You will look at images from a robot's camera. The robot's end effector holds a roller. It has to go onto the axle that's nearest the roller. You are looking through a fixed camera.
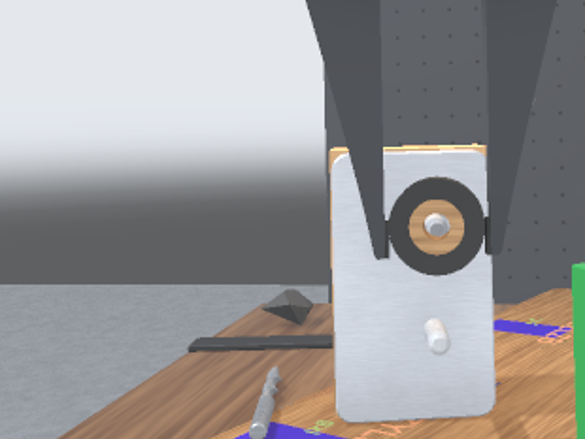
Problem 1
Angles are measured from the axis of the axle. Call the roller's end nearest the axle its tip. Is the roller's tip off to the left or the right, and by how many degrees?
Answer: The right, 8.1°
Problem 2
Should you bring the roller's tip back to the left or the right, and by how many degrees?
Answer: The left, 8.1°
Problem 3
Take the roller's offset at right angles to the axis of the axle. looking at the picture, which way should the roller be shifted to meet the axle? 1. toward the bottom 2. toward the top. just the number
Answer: 1
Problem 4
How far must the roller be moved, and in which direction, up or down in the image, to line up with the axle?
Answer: 3.3 mm down
